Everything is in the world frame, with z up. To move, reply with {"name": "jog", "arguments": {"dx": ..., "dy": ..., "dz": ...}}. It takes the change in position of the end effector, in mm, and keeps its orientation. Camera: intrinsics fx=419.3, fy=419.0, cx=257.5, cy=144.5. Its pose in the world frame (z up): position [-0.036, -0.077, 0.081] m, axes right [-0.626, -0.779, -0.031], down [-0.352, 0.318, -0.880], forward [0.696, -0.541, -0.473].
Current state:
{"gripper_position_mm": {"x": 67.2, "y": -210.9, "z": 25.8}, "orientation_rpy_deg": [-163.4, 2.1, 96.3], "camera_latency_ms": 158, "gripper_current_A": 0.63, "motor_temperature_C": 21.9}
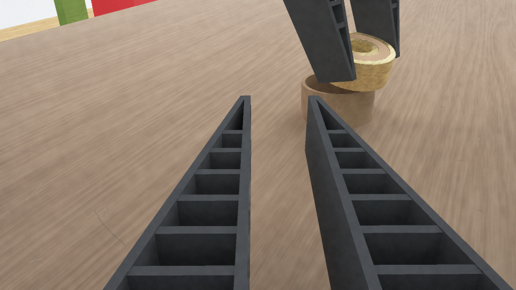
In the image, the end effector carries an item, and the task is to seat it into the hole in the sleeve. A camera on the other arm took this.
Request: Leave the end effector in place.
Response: {"name": "jog", "arguments": {"dx": 0.0, "dy": 0.0, "dz": 0.0}}
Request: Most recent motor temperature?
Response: 21.9 C
